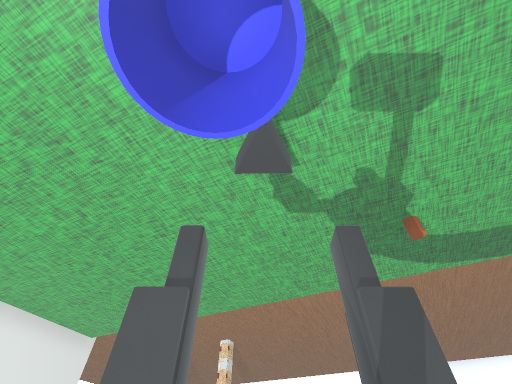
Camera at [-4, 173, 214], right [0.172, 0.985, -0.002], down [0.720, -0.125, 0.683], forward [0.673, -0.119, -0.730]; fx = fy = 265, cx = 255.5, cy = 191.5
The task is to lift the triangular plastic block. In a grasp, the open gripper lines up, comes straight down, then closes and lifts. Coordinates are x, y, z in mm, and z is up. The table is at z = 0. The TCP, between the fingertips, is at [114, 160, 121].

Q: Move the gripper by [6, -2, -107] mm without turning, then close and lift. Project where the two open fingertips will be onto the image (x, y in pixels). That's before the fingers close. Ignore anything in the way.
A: [223, 141] and [303, 140]

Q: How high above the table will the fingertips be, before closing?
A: 15 mm

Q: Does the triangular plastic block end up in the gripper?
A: Yes.
